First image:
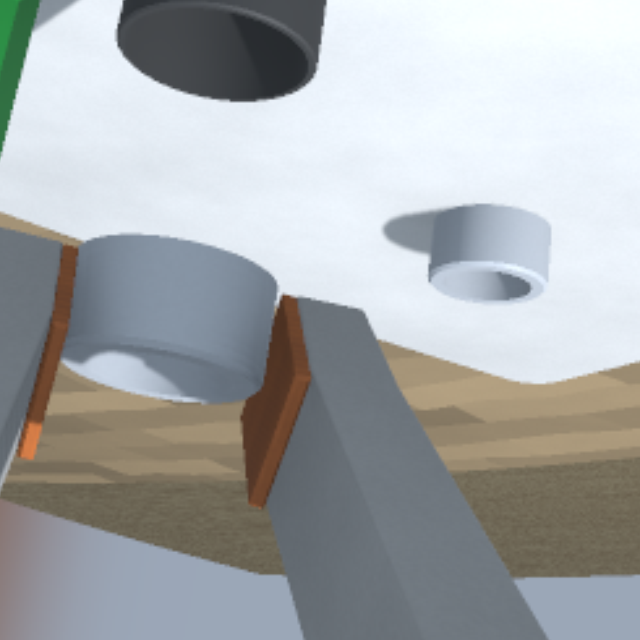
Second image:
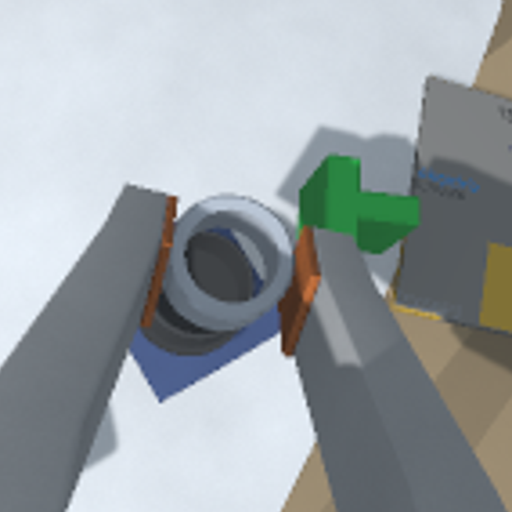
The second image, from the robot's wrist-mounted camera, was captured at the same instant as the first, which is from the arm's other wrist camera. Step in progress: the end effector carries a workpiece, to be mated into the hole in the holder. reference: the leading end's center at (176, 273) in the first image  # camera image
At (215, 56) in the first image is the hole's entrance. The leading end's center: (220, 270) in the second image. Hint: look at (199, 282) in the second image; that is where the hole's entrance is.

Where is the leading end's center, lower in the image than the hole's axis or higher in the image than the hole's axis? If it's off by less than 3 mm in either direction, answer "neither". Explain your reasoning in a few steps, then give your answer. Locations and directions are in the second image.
Leading end at (220, 270), hole at (199, 282)
Gap along the axis ≈ 36.8 mm
Pushed straight in, it lands at (197, 300)
Its miss has a component of 18.0 px down in the image
Scale that way ≈ 3.56 px/mm
Offset = 18.0 / 3.56 = 5.1 mm
So: lower
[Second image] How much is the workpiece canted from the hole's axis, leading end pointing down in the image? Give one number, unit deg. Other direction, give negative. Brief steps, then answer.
Leading end at (220, 270)
10 mm back along its center line: (228, 260)
If it were straight, that would be at (228, 260)
The difference has a component of 0.2 px down in the image
At about 4.39 px/mm, that's 0.2 / 4.39 = 0.0 mm
Its back end leans asin(0.0 / 10) = 0° that way
So: 0
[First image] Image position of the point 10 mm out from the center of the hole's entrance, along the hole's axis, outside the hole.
(204, 114)
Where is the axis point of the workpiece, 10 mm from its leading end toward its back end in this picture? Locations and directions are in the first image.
(163, 342)
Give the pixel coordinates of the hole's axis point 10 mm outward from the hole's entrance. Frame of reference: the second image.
(205, 274)
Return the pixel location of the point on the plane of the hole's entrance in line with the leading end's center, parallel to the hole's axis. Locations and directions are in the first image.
(219, 40)
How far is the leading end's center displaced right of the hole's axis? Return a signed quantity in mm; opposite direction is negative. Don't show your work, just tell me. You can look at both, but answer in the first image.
+0.1
